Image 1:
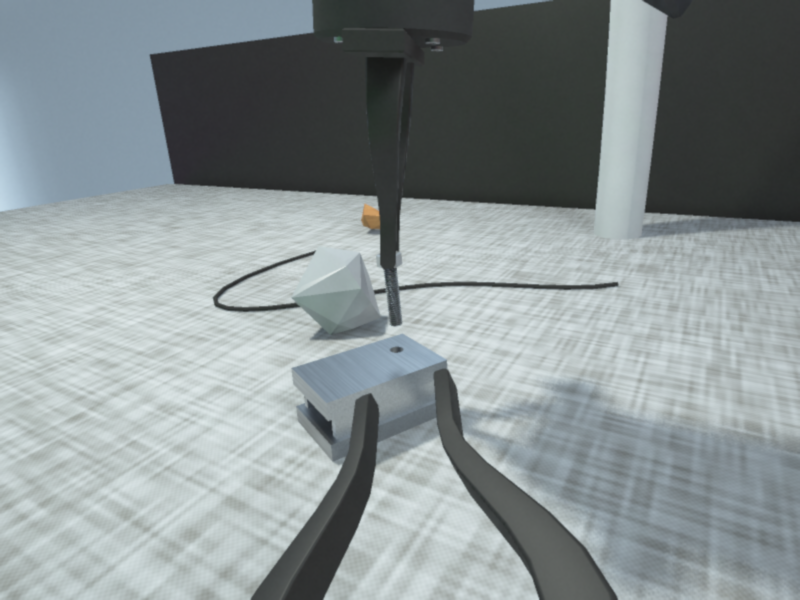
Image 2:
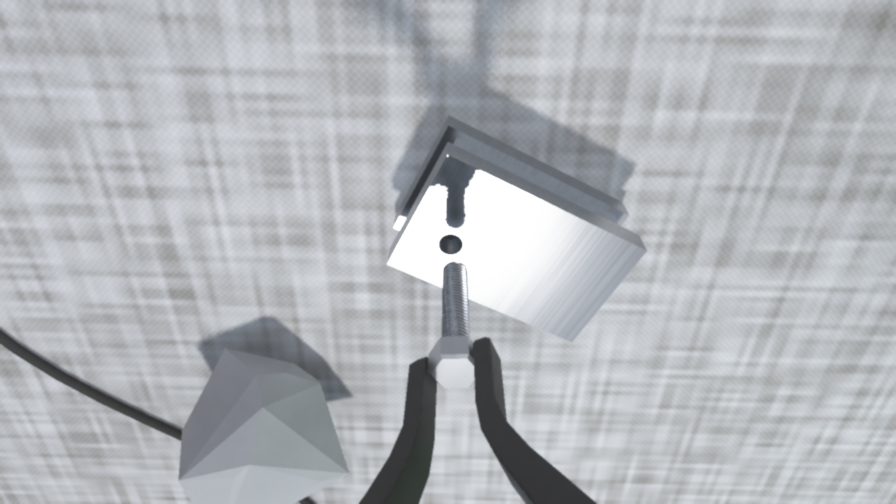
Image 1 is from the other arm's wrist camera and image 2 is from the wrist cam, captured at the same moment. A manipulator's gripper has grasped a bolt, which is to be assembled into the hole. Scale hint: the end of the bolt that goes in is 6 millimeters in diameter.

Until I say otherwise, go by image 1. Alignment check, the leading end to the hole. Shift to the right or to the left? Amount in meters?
0.000 m
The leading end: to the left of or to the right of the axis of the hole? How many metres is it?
0.000 m
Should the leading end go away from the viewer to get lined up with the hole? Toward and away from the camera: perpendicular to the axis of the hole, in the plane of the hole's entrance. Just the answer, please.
Yes
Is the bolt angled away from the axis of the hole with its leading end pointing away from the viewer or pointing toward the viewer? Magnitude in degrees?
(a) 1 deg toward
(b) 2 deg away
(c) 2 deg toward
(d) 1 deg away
c
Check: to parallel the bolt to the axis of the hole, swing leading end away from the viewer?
Yes
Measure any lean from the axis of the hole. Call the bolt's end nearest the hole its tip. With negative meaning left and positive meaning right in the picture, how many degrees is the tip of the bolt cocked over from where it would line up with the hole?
3°
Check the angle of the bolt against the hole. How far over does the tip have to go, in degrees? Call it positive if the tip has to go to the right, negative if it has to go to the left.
-3°
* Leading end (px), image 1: (396, 324)
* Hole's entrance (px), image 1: (396, 349)
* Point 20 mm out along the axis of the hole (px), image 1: (394, 308)
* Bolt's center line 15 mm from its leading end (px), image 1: (392, 292)
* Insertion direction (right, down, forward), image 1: [0.04, 0.93, 0.35]
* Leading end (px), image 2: (455, 270)
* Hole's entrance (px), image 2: (450, 244)
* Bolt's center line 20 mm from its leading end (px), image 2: (455, 329)
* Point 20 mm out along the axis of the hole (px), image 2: (450, 291)
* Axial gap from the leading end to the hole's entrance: 0.013 m
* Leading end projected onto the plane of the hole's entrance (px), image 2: (455, 241)
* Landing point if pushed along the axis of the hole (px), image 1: (397, 351)
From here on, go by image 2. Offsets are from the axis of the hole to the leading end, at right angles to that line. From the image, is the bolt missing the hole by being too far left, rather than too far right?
No
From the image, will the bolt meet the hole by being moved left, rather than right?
Yes
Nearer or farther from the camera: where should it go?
farther
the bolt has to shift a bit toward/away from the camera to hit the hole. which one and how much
away, 1 mm
